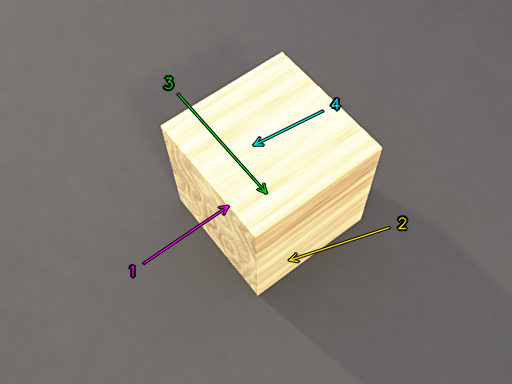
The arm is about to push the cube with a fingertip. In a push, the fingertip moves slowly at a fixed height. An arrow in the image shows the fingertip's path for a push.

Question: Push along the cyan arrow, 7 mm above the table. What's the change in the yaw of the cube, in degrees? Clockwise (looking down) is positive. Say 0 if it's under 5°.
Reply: -20
